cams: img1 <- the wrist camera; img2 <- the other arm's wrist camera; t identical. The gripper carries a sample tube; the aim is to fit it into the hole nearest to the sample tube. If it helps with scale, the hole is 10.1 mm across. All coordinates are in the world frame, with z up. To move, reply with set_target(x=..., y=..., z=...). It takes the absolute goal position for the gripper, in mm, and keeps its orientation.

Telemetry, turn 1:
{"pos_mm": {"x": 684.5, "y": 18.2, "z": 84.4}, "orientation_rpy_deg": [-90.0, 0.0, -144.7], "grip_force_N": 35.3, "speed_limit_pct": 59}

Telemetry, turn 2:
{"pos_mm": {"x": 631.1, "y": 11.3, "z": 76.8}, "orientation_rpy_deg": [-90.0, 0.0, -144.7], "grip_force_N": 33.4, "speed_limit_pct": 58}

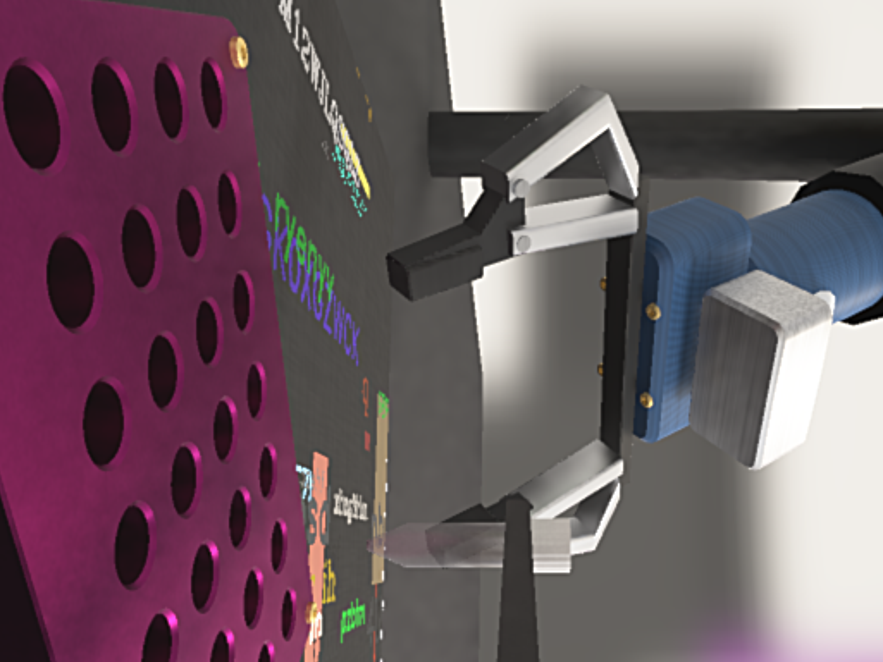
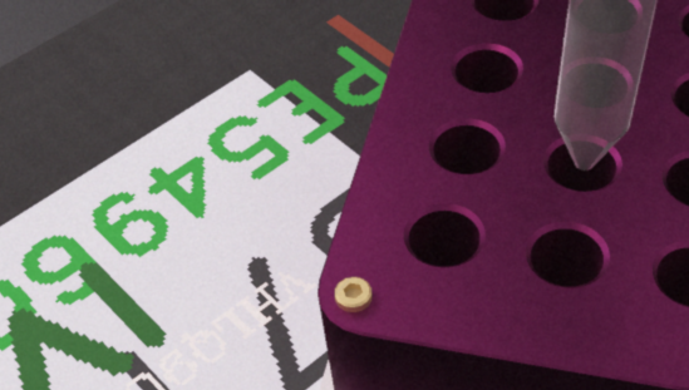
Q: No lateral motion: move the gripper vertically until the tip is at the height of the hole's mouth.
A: set_target(x=631.1, y=11.3, z=58.6)

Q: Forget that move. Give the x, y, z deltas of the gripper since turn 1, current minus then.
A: {"x": -53.4, "y": -6.9, "z": -7.6}

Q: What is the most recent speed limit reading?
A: 58%
